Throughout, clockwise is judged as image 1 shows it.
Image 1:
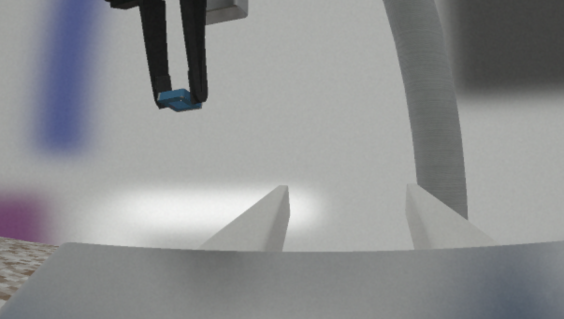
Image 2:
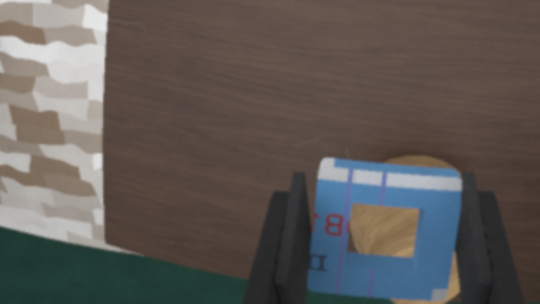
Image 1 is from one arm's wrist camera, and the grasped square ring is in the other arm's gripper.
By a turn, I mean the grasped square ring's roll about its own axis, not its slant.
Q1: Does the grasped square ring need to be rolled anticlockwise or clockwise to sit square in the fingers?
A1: clockwise
